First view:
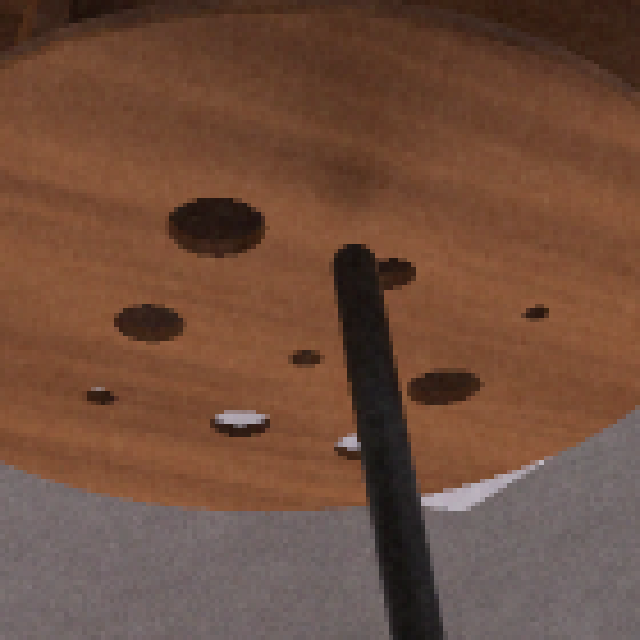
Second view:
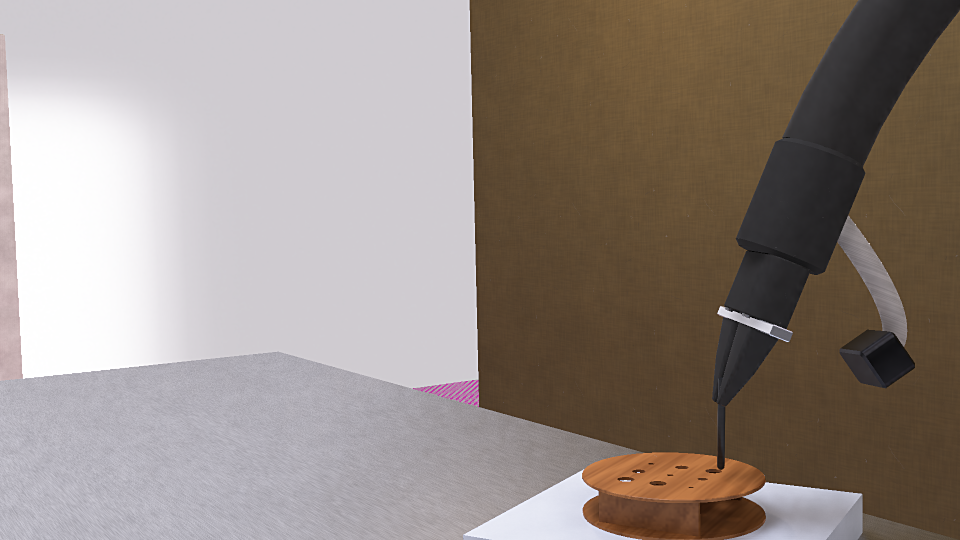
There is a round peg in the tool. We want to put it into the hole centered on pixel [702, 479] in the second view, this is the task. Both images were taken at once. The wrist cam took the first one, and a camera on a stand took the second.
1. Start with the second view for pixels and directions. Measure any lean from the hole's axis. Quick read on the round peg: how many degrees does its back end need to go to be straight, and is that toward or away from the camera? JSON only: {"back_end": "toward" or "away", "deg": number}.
{"back_end": "away", "deg": 4}
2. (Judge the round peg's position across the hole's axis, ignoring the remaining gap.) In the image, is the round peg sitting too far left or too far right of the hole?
Right
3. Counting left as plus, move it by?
10.5 mm
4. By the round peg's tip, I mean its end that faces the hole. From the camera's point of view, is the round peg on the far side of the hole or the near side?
The far side
